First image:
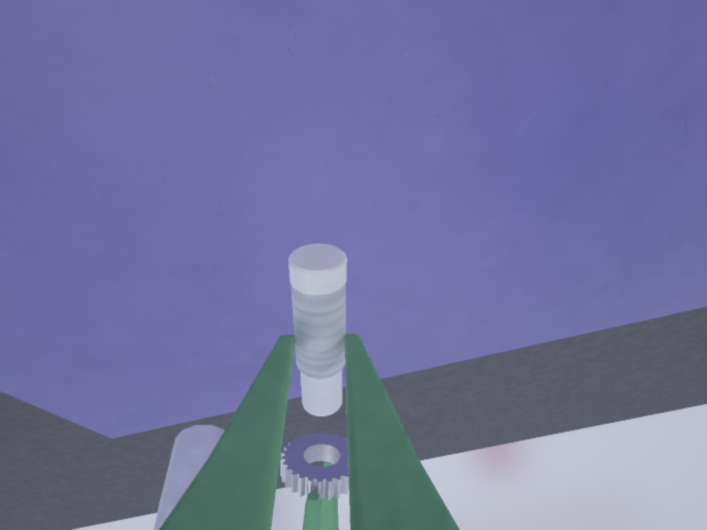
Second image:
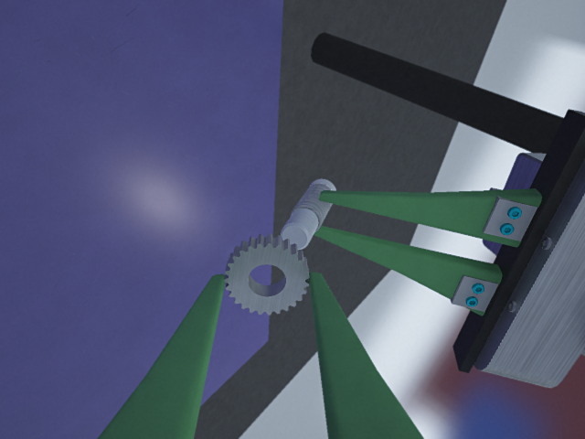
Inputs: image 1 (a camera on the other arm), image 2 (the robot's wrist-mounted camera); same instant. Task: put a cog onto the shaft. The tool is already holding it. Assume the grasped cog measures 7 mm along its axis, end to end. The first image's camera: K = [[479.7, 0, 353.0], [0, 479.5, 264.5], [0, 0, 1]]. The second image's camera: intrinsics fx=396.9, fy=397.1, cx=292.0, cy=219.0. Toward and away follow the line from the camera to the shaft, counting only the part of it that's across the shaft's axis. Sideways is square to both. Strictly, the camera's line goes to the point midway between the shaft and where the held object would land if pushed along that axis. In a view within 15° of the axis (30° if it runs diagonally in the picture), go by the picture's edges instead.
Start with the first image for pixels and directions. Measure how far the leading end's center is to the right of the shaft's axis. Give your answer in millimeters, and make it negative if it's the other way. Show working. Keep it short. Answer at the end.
Leading end at [321, 455], shaft at [322, 402]
Gap along the axis ≈ 28.9 mm
Pushed straight on, it lands at [319, 398]
Its miss has a component of 2.3 px to the left
Scale that way ≈ 3.05 px/mm
Offset = 2.3 / 3.05 = 0.8 mm
So: -0.8
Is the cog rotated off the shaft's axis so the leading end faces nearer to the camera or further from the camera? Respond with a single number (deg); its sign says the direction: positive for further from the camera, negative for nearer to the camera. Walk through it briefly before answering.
Leading end at [321, 455]
10 mm back along its center line: [320, 479]
If it were straight, that would be at [322, 472]
The difference has a component of 7.4 px nearer to the camera
At about 2.41 px/mm, that's 7.4 / 2.41 = 3.1 mm
Its rear end leans asin(3.1 / 10) = 18° that way, so its leading end points further from the camera
So: +18
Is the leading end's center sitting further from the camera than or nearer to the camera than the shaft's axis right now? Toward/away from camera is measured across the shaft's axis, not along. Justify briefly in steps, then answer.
The first image: leading end at [321, 455], shaft at [322, 402]
The second image: leading end at [267, 269], shaft at [294, 237]
Let g be the gap along the axis, d the offset away from the first image's camera, and s the offset to the right in the first image
s ≈ -0.7 mm
In the first image it looks 18.2 mm out along the axis: 0.68 g - 0.73 d = 18.2
In the second image it looks -2.1 mm across the axis (right is positive): -0.97 d + 0.26 s = -2.1
Solving: g = 28.9 mm, d = 2.0 mm
So: further
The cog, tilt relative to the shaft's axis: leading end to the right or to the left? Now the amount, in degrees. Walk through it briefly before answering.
Leading end at [321, 455]
10 mm back along its center line: [320, 479]
If it were straight, that would be at [322, 472]
The difference has a component of 2.0 px to the left
At about 2.72 px/mm, that's 2.0 / 2.72 = 0.7 mm
Its rear end leans asin(0.7 / 10) = 4° that way, so its leading end points to the right
So: right, 4°
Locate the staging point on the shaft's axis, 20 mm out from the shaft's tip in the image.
[323, 443]
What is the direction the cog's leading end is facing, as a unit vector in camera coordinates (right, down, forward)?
[0.06, -0.97, -0.22]
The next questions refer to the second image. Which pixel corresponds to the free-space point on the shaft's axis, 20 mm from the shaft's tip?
[279, 261]
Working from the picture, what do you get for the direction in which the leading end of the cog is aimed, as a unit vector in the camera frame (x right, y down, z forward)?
[-0.03, -0.42, 0.91]
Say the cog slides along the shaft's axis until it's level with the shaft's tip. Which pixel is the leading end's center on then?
[290, 234]
